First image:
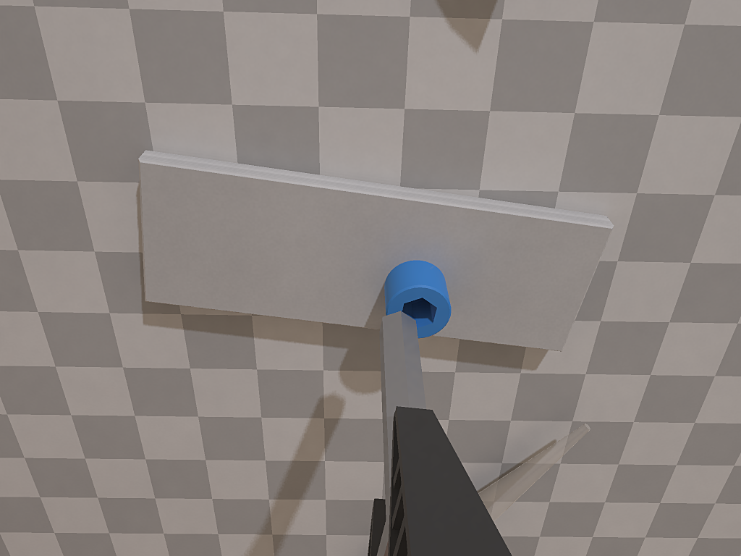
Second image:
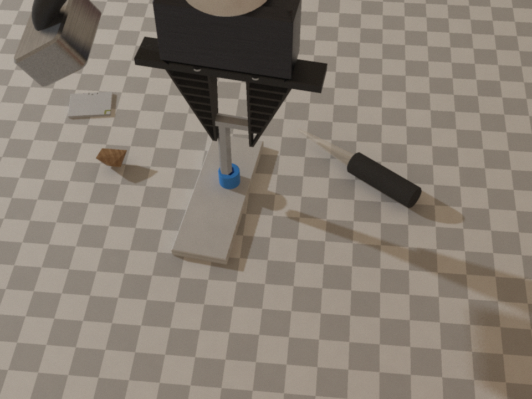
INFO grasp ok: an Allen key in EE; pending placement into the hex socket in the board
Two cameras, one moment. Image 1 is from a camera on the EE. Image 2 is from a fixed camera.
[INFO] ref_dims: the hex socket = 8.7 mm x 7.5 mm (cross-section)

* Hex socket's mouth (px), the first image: (418, 313)
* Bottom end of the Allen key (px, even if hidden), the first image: (397, 325)
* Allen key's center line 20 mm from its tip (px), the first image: (402, 390)
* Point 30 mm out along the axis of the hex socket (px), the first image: (431, 409)
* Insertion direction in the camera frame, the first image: [-0.01, -0.53, 0.85]
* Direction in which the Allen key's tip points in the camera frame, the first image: [-0.01, -0.55, 0.84]
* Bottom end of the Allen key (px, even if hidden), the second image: (226, 170)
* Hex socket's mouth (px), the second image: (228, 170)
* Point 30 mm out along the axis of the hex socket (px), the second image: (226, 140)
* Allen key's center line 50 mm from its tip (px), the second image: (223, 118)
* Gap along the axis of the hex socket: 6 mm
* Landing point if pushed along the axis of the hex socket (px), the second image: (226, 176)
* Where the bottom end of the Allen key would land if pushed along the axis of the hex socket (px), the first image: (396, 309)

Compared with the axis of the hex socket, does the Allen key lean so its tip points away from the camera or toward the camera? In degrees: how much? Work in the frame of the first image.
Toward, 1.0 degrees

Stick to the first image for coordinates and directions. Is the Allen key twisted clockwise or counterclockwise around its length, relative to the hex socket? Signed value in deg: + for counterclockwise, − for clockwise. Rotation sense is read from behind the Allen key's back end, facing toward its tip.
+0.6

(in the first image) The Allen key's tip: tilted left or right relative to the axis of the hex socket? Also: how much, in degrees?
Right, 0.1 degrees

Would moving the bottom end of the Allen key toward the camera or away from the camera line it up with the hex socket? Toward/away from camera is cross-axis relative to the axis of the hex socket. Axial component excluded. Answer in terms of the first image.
Away
